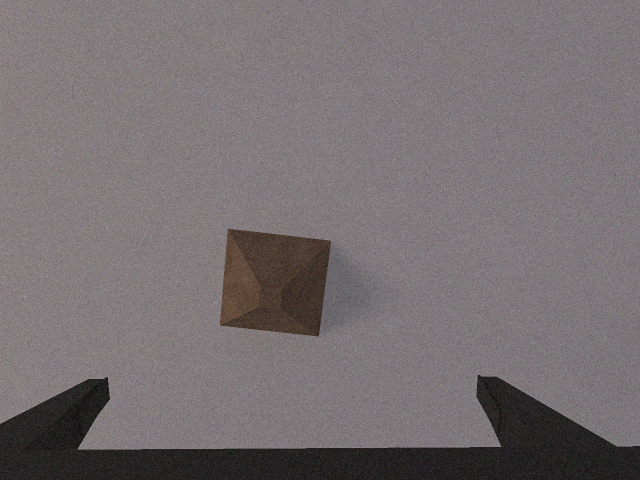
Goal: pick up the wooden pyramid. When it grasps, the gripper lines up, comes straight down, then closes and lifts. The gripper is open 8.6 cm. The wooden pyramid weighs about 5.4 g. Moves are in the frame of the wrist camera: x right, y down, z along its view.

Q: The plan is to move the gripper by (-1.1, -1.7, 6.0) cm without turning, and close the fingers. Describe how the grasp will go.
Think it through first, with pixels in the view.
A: Open fingertips: (145, 292) and (394, 290)
Their height above the table: 1.1 cm
Way in: clear.
The fingers overlap it by 0.5 cm from their tips.
They meet a corner or a slope.
That's too steep for friction to hold.
Answer: It slips out of the fingers as they lift.
